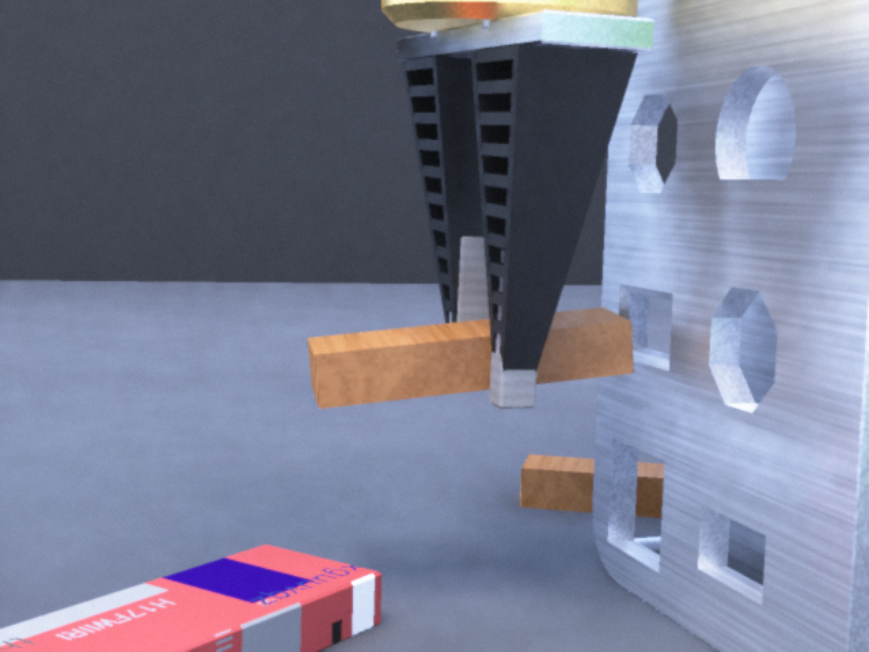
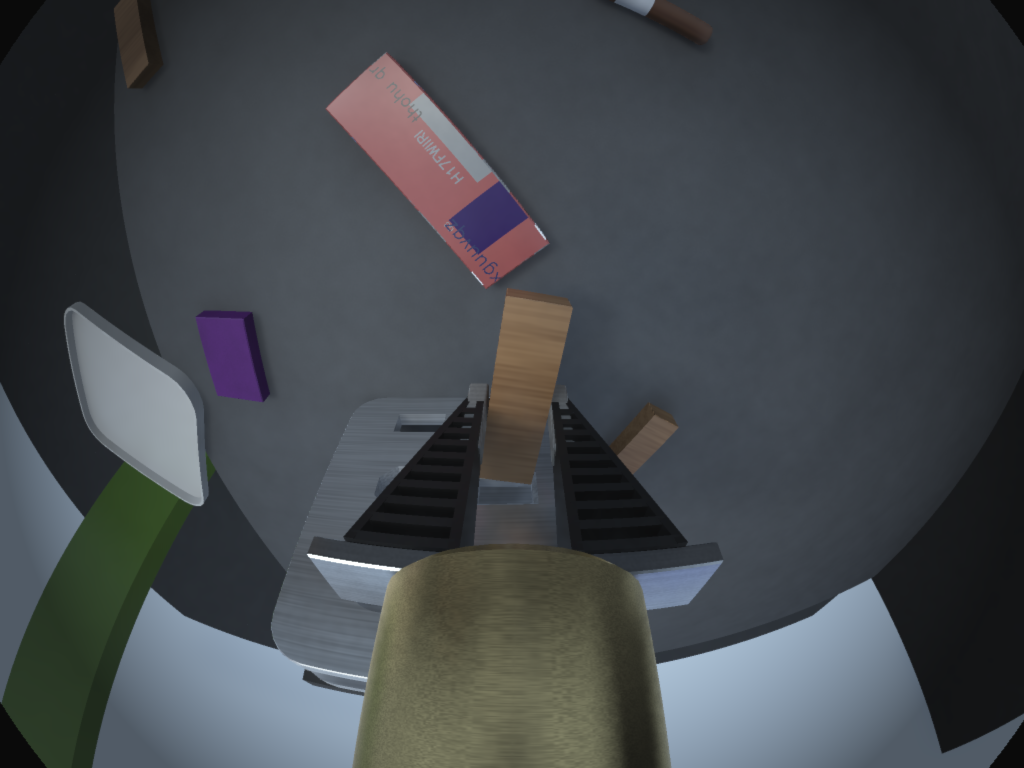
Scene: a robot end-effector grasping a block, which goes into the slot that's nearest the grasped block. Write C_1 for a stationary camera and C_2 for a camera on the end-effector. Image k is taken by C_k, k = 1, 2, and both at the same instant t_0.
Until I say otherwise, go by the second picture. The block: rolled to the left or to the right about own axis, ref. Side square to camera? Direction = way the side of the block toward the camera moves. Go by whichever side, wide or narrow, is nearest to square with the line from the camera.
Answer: right
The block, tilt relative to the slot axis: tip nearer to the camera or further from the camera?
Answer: nearer
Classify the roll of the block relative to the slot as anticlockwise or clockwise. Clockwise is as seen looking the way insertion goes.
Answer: clockwise
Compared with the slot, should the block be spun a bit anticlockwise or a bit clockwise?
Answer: anticlockwise
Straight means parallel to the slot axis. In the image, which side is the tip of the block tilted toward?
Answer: Left
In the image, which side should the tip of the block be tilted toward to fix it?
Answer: Right
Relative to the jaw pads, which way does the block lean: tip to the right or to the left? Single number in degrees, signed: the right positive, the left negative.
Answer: -9
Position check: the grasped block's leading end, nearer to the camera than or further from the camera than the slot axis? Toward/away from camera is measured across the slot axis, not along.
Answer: further
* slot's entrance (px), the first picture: (643, 325)
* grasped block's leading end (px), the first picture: (618, 339)
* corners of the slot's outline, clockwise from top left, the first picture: (623, 292), (668, 301), (665, 361), (620, 348)
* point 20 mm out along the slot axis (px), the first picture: (565, 326)
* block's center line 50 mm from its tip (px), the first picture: (408, 361)
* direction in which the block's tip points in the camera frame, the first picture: [0.98, -0.10, 0.15]
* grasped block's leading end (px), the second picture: (505, 472)
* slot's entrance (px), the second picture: (505, 487)
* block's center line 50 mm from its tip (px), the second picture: (526, 359)
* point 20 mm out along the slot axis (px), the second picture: (504, 453)
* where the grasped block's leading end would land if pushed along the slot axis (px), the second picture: (505, 482)
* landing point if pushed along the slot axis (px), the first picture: (642, 338)
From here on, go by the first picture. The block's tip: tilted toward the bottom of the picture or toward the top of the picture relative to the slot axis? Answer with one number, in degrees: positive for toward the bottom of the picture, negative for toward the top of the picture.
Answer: -6
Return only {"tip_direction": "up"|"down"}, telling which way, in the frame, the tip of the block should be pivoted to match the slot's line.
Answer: {"tip_direction": "down"}
